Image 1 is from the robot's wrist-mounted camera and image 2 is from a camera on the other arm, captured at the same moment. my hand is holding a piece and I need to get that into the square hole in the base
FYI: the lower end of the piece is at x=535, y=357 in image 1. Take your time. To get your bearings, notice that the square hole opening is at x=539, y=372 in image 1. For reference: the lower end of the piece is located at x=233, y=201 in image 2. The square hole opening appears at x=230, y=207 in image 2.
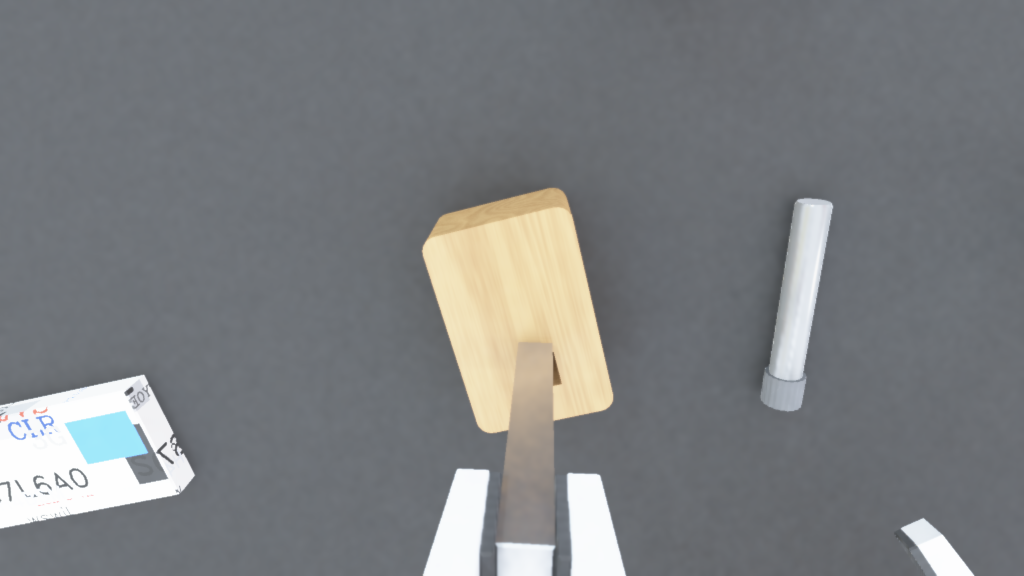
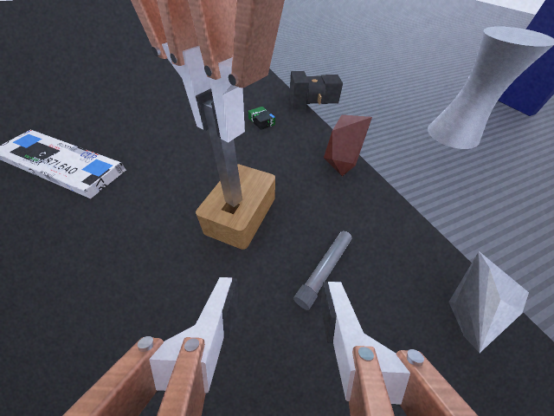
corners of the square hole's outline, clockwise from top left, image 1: x=517, y=359, x=553, y=351, x=562, y=384, x=526, y=391
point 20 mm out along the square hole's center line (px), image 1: x=541, y=407
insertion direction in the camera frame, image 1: [0.02, -0.35, 0.94]
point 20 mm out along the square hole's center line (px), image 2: x=227, y=189
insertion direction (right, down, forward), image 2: [-0.01, 0.64, 0.77]
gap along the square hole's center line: 1.1 mm
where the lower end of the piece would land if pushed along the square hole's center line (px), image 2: x=234, y=201
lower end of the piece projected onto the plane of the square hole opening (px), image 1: x=534, y=355
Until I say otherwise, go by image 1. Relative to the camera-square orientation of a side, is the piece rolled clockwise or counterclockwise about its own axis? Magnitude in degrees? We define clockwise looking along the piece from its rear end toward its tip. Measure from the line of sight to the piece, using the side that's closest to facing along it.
1° counterclockwise
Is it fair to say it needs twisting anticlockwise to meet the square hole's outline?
Yes
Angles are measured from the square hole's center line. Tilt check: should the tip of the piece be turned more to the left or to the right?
left
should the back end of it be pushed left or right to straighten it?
right
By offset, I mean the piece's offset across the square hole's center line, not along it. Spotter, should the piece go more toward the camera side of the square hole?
No
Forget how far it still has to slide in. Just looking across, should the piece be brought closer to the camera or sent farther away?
farther away
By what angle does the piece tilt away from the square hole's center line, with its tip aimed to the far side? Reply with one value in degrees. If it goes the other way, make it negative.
1
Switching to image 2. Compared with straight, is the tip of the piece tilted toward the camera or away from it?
The tip is tilted 2° toward the camera.
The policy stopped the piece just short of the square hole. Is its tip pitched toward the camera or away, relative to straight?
Its tip is pitched toward the camera.
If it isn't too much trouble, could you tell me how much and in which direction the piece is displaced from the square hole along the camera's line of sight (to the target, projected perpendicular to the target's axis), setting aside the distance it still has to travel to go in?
4.6 mm away from the camera
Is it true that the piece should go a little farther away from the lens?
No
